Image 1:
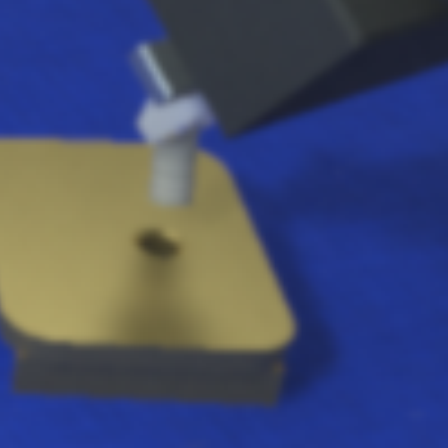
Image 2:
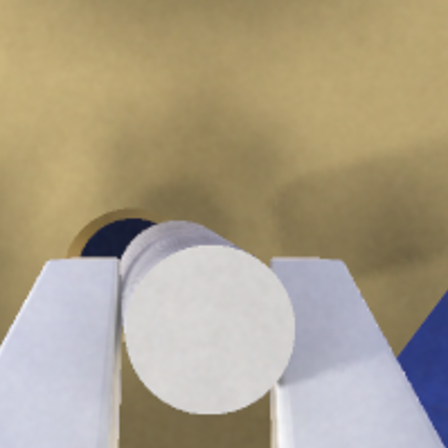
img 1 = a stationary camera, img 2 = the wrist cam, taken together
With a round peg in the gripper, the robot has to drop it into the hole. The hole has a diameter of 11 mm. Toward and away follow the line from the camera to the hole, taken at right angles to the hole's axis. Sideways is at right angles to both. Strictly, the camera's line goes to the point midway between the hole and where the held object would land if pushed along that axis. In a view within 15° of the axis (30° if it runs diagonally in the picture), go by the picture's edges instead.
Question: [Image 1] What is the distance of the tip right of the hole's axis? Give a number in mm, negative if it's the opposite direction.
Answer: 0.9
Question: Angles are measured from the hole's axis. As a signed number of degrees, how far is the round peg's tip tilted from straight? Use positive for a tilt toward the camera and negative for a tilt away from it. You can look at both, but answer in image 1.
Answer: +9.8°
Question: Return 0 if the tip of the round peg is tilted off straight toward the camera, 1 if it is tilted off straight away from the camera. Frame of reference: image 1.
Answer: 0
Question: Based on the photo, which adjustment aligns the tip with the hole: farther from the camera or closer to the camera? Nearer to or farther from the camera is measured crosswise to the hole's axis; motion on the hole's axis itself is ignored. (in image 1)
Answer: Closer
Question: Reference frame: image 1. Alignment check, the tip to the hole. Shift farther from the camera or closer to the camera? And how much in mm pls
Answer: 4.9 mm closer
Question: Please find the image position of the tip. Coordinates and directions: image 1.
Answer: [171, 199]
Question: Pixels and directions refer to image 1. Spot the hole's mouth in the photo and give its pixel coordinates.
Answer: [159, 242]
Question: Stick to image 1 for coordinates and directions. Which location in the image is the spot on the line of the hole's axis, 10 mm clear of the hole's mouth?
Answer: [165, 209]
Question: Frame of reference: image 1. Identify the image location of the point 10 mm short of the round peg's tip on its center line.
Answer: [174, 163]
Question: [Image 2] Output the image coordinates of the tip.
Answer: [177, 280]
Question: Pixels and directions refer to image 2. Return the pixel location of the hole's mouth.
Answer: [133, 276]
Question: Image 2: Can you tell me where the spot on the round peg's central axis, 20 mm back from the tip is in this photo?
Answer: [193, 303]
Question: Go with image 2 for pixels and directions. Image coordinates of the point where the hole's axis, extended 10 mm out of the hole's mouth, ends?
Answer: [128, 305]
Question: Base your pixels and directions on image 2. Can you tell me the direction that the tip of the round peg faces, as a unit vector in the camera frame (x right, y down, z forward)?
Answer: [-0.07, -0.06, 1.00]
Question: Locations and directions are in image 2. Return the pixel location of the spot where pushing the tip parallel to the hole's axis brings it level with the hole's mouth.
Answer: [178, 252]
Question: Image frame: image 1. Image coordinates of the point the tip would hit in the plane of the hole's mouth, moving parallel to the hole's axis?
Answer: [164, 233]
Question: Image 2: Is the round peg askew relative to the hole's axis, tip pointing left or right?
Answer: Left
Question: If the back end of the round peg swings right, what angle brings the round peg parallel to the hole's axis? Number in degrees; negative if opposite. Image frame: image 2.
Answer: -4.0
